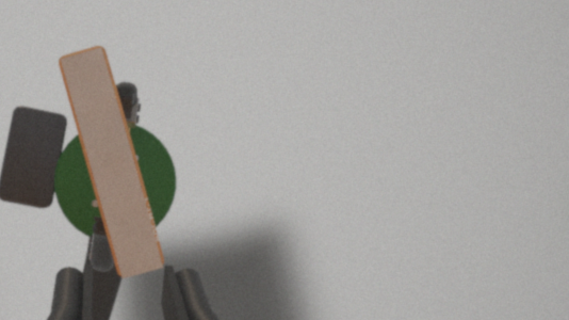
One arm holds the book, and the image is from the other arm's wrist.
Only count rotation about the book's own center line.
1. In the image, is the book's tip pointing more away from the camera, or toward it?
toward

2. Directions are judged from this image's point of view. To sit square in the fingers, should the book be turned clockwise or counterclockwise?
clockwise

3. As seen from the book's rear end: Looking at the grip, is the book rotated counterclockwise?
no
